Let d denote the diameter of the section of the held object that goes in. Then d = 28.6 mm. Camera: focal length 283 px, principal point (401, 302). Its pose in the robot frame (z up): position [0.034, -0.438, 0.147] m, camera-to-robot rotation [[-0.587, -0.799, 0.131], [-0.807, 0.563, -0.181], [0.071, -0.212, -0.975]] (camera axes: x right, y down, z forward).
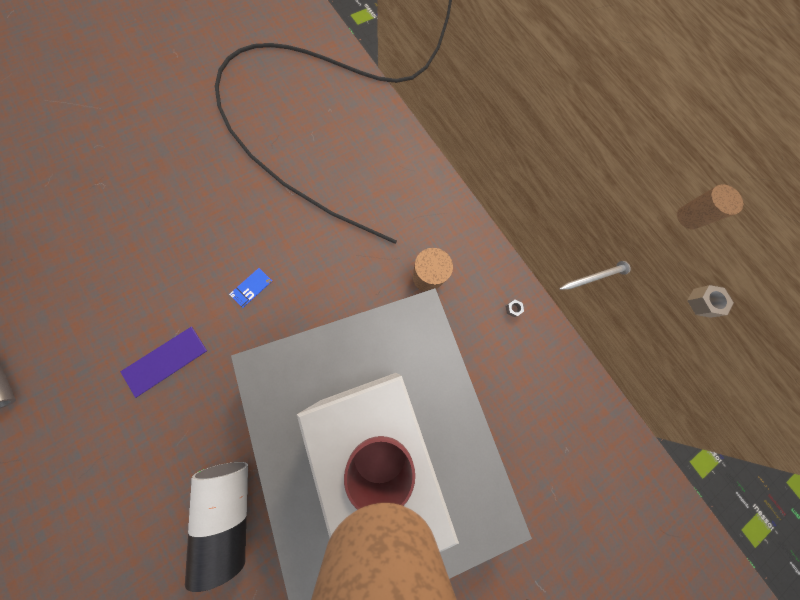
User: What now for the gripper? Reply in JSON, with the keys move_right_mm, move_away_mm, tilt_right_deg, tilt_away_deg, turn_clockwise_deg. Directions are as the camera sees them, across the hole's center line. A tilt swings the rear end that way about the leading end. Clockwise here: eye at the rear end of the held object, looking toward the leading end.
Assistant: {"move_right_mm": -0.6, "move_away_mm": 5.1, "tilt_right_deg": -1, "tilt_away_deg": -12, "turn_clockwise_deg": 0}
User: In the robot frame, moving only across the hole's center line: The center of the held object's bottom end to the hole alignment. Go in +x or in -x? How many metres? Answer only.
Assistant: 0.004 m -x
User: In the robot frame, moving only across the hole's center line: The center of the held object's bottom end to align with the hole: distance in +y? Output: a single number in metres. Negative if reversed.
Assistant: 0.003
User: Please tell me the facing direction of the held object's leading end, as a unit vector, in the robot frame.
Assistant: [0.18, -0.10, -0.98]
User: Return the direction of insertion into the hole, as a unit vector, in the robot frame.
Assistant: [0.00, 0.00, -1.00]
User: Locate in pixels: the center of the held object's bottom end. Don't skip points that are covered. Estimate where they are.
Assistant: (381, 559)
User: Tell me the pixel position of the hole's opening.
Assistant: (379, 477)
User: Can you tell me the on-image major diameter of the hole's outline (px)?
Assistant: 73
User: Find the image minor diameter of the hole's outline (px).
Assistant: 65
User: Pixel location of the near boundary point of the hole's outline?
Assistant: (380, 441)
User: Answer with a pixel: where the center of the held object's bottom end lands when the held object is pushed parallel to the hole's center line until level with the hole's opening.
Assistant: (381, 464)
